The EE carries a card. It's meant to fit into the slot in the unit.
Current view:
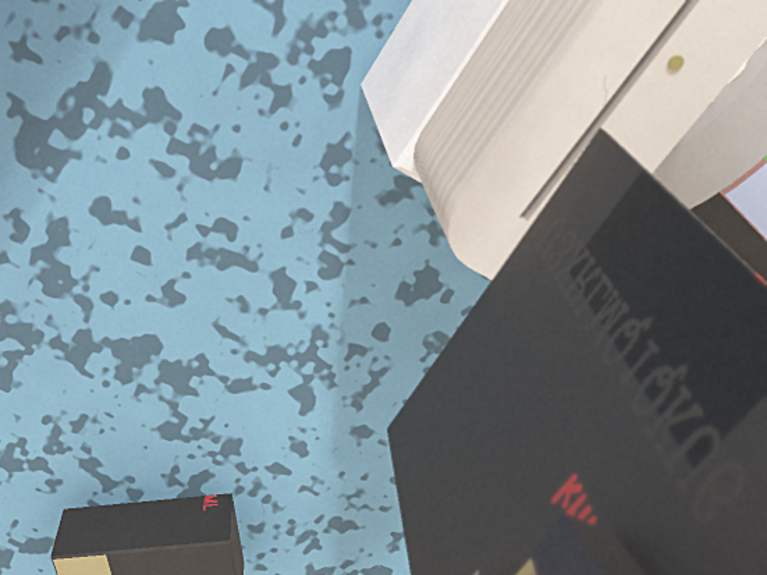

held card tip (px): x=484, y=294
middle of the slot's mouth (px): x=654, y=49
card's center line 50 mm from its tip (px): x=574, y=507
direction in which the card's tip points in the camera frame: [0.07, -0.54, 0.84]
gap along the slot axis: 7.4 mm
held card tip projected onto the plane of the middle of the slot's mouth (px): x=474, y=273
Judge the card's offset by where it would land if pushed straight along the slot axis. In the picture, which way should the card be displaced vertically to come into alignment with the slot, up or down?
Up
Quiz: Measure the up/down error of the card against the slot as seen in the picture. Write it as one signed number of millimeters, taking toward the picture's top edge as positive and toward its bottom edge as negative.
-32.9 mm
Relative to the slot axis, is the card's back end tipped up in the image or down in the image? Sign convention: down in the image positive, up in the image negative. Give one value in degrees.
-1
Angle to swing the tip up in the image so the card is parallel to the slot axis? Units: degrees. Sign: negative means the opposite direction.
1
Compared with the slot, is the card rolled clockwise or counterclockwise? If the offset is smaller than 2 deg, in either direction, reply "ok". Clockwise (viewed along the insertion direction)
counterclockwise
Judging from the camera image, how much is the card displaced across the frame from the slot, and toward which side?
18.7 mm toward the left
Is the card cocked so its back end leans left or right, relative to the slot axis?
left
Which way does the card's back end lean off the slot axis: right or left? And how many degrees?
left, 2 deg
